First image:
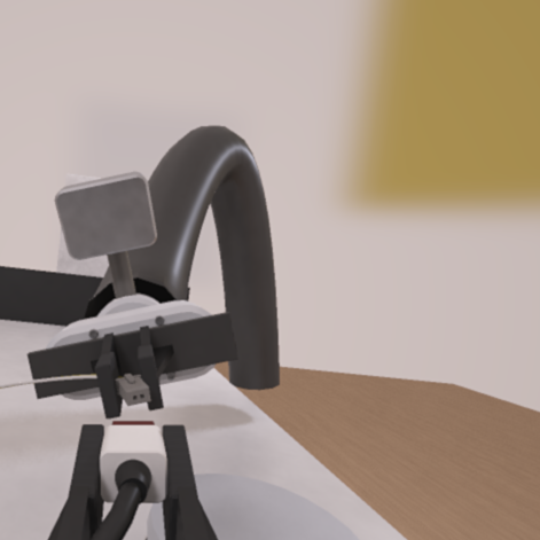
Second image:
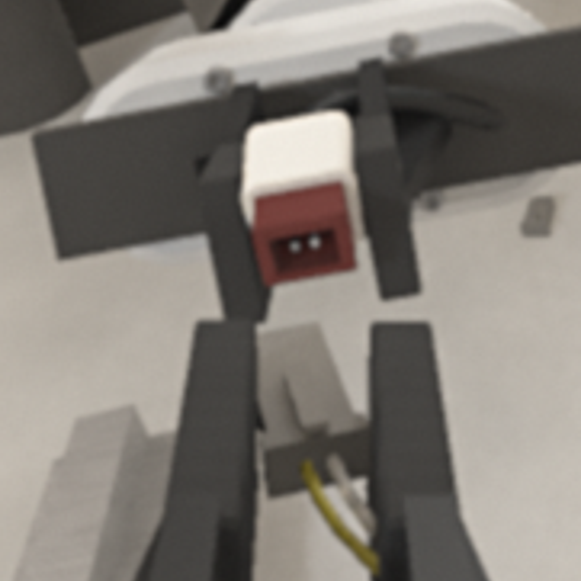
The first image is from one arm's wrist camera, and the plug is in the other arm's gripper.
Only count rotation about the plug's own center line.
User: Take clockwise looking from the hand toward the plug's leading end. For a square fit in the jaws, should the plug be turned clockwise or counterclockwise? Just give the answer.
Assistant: Clockwise

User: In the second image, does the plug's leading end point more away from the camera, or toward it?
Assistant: Away

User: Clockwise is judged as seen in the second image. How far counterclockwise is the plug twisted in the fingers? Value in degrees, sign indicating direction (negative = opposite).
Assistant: +4
